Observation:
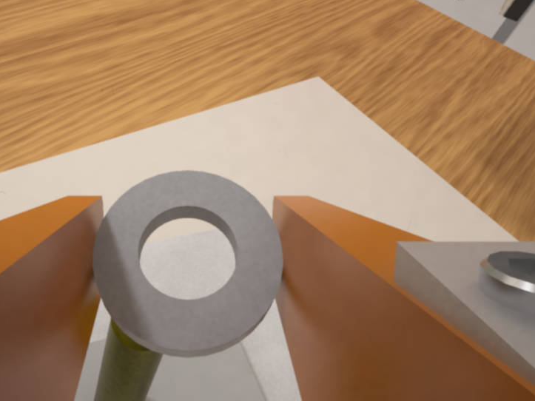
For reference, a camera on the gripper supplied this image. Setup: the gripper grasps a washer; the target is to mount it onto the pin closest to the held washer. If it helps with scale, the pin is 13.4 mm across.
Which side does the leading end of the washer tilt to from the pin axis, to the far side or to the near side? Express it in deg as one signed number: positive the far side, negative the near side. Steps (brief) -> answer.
If it were straight, the washer would be seen about 35° from end-on
It's seen about 23° from end-on
Its upper end leans 35 - 23 = 12° to the near side, so its leading end points to the far side
Final answer: 12
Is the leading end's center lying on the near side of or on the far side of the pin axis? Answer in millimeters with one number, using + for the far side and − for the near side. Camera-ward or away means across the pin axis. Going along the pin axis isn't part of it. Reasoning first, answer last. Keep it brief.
Leading end at [187, 260], pin at [142, 319]
Gap along the axis ≈ 28.7 mm
Pushed straight on, it lands at [159, 337]
Its miss has a component of 11.9 px to the near side
Scale that way ≈ 4.64 px/mm
Offset = 11.9 / 4.64 = 2.6 mm
Final answer: -2.6
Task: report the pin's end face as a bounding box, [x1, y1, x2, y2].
[111, 290, 174, 350]
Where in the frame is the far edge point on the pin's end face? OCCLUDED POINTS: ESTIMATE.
[152, 291]
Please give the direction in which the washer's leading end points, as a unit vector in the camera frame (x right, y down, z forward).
[-0.01, 0.61, 0.79]
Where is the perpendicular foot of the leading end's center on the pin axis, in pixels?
[166, 240]
